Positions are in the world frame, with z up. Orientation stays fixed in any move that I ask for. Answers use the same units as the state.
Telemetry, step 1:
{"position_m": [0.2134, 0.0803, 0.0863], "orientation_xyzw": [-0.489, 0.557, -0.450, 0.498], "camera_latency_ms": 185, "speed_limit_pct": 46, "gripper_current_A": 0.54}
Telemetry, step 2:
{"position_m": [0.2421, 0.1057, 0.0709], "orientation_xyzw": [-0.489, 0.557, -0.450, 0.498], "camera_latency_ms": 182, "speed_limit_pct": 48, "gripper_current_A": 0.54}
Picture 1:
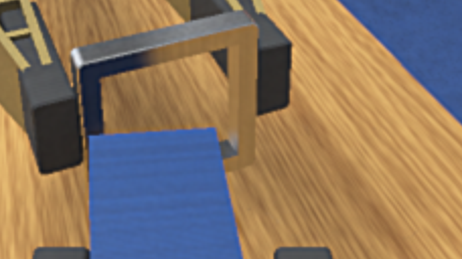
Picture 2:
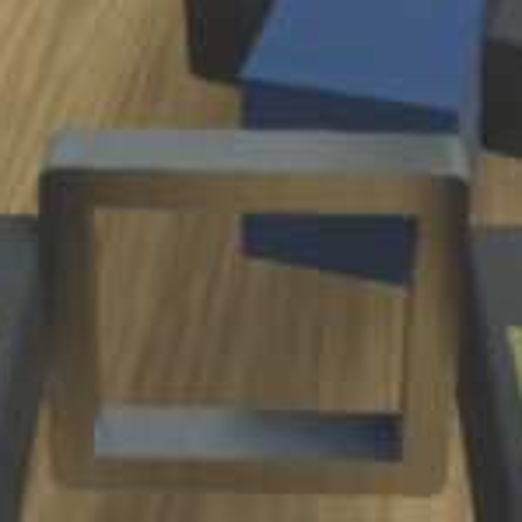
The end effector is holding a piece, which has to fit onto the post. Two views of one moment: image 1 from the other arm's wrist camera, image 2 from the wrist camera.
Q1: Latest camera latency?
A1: 182 ms

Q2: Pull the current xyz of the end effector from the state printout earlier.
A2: [0.2421, 0.1057, 0.0709]

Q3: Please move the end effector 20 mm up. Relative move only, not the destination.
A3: [0.0000, 0.0000, 0.0200]
